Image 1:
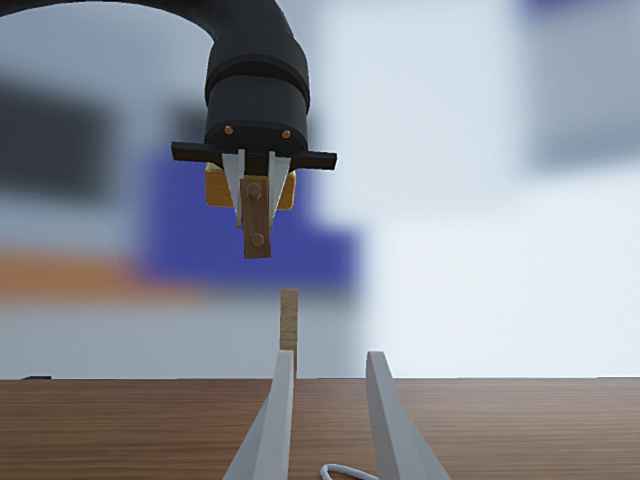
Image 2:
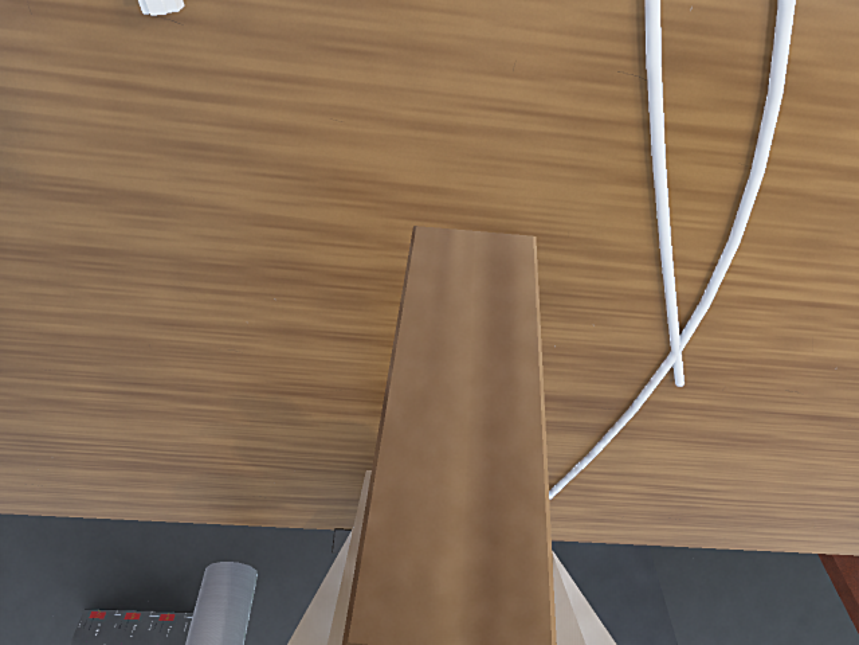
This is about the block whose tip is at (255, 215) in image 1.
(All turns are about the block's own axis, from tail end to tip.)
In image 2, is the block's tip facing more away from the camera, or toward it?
Away

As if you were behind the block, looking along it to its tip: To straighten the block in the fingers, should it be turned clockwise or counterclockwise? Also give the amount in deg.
Counterclockwise, 5°

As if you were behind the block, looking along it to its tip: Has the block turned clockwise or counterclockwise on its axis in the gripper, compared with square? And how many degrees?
Clockwise, 5°

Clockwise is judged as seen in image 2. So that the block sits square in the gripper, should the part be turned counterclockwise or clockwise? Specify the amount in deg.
Counterclockwise, 5°

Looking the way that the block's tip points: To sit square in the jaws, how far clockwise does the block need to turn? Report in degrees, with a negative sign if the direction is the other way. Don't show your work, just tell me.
-5
